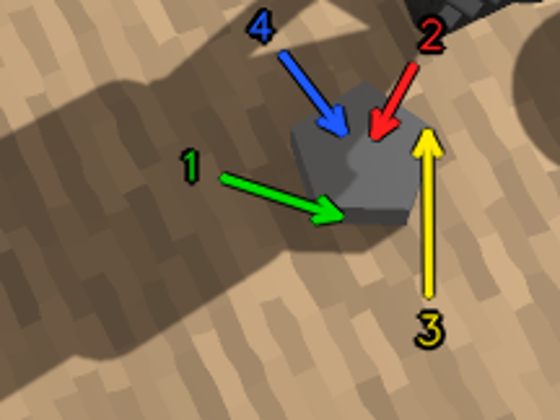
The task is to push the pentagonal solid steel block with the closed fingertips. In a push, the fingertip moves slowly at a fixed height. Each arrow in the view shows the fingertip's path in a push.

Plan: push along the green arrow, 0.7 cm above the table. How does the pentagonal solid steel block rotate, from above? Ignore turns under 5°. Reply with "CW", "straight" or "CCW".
CCW
